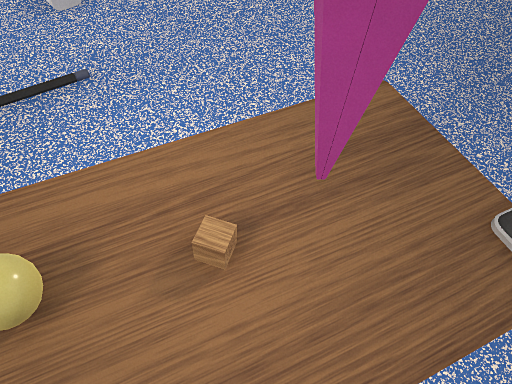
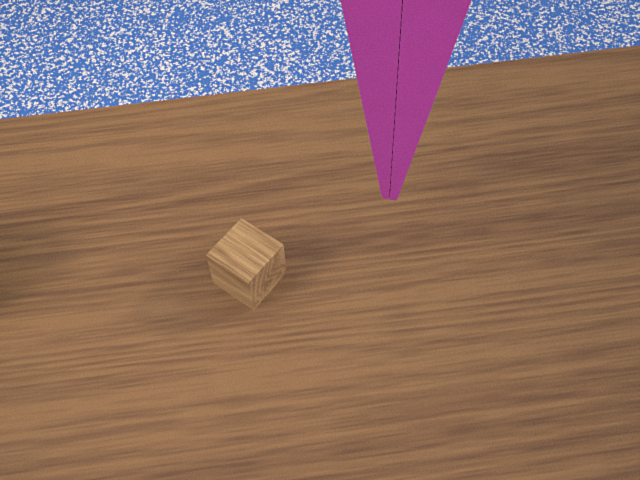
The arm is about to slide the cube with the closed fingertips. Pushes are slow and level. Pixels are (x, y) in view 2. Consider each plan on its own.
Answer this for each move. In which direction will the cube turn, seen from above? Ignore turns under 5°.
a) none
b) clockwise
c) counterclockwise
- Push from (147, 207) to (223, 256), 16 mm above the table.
c
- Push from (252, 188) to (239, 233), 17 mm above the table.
c
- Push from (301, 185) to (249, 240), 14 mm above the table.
c
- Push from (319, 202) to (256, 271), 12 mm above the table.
b
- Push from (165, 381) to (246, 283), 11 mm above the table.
c
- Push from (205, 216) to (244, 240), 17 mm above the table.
b
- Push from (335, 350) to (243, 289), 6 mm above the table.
b
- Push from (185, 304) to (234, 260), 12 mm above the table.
b
